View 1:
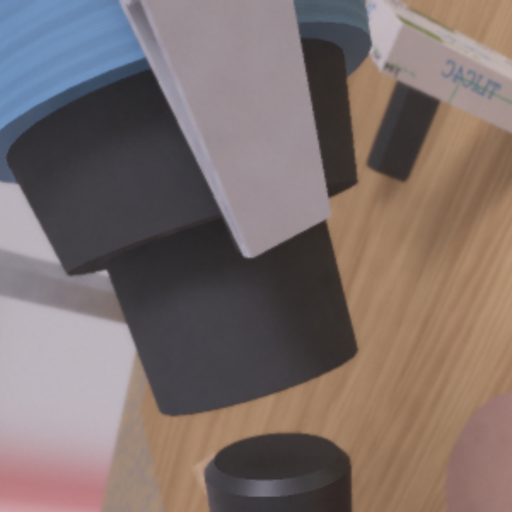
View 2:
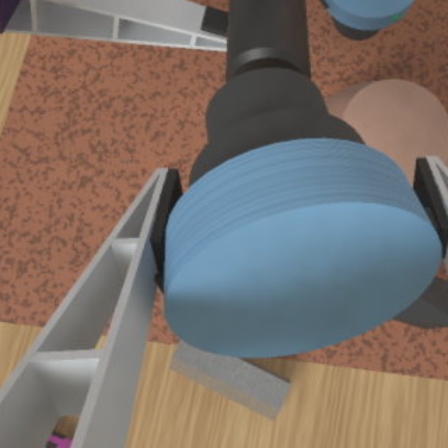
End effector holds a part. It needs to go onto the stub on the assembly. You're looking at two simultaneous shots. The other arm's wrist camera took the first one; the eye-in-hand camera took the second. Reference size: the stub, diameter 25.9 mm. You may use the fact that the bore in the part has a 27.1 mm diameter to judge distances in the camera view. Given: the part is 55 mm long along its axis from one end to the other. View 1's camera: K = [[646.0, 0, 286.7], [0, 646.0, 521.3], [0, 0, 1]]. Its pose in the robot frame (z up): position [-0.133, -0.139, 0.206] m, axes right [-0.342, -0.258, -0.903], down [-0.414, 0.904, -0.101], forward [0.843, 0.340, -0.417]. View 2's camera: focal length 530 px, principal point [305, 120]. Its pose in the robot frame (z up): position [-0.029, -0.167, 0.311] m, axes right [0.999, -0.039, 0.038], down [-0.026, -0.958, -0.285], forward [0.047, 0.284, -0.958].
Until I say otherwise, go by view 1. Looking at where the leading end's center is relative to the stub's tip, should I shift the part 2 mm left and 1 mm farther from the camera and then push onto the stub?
Not yet. That move goes the wrong way. Tilt the part's back end 12 degrees right and 6 degrees closer to the camera, pivoting on its leading end. Shift the part 2 mm right and 1 mm farther from the camera. Then guide it straight on.
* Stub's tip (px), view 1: [276, 454]
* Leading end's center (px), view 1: [258, 380]
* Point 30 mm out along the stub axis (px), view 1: [260, 271]
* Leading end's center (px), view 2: [265, 115]
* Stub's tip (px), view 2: [268, 83]
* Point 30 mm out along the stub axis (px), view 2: [269, 168]
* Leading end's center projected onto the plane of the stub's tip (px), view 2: [265, 78]
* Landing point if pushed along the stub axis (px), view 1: [265, 458]

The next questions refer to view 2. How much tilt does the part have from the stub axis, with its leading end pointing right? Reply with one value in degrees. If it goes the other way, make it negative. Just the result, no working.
-9

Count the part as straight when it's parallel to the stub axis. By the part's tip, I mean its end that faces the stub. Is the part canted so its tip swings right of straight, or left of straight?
Left
